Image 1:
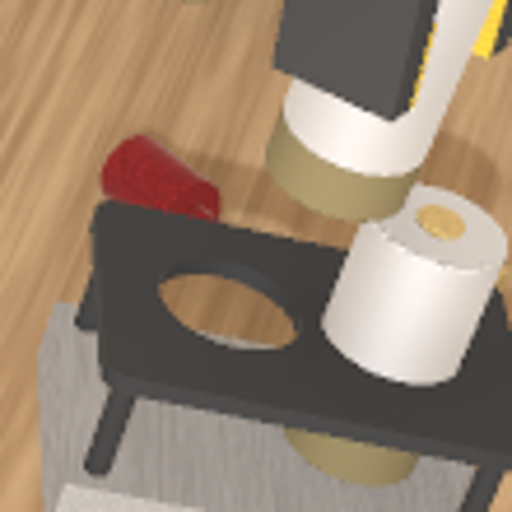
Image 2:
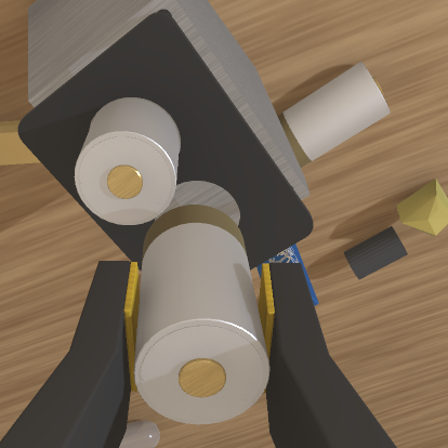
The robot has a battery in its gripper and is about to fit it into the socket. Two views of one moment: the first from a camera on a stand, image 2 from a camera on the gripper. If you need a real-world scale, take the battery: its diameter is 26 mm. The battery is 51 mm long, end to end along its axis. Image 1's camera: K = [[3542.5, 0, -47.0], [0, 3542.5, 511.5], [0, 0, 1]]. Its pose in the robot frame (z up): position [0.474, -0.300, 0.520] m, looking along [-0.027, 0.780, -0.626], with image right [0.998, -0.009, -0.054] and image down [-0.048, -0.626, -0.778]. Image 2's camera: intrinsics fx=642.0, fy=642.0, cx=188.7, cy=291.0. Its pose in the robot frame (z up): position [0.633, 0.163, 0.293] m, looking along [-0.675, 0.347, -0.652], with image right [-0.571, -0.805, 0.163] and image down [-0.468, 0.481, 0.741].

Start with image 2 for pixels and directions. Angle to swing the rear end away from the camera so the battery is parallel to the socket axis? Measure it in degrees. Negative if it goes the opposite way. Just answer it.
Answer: 2

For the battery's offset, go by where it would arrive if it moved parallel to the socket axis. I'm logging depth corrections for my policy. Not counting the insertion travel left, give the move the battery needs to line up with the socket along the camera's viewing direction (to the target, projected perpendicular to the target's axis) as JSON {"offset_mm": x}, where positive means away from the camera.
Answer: {"offset_mm": 9}

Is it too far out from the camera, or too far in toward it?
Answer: Too far in toward the camera, 9 mm.

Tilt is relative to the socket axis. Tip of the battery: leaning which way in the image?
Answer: Left

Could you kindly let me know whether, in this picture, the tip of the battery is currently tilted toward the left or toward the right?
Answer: The tip is tilted toward the left.

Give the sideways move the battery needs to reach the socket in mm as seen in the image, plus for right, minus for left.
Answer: +1 mm

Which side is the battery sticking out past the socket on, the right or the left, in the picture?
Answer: left
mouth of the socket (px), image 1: [231, 303]
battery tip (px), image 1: [335, 175]
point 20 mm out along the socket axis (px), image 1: [264, 213]
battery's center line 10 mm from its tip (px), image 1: [354, 130]
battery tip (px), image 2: [193, 250]
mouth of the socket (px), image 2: [197, 221]
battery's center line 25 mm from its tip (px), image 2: [197, 303]
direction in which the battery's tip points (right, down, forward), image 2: [-0.03, -0.53, 0.85]
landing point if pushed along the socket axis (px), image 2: [195, 192]
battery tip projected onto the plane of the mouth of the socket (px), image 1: [275, 328]

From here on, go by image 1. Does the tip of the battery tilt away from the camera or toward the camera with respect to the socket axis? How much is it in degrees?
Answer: away, 3°
